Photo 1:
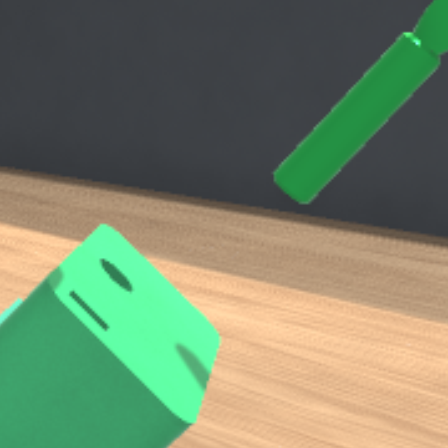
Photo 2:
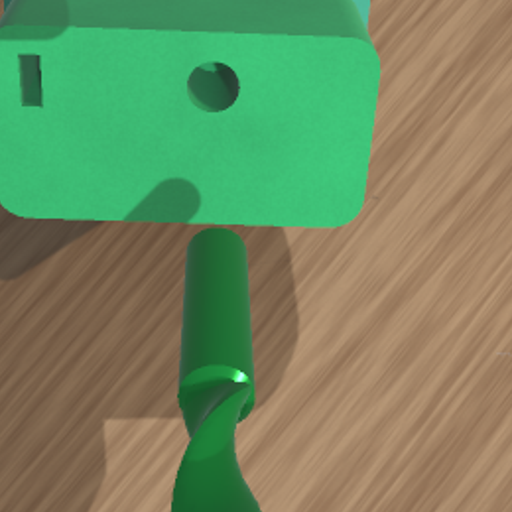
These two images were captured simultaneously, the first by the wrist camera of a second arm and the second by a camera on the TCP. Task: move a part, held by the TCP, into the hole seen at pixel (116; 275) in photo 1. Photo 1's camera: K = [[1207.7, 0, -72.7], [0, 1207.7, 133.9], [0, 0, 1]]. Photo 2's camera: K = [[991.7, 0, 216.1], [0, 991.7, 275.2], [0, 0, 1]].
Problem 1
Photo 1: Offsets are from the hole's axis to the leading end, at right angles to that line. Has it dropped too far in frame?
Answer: Yes

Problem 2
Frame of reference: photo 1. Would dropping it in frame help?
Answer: No

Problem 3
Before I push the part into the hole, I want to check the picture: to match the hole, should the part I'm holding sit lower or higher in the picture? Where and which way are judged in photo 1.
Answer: higher

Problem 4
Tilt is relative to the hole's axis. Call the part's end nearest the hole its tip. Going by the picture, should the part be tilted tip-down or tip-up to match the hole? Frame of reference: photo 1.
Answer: tip-up

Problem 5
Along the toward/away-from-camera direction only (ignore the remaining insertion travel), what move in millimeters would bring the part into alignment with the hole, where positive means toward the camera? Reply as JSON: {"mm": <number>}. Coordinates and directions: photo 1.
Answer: {"mm": 1.8}
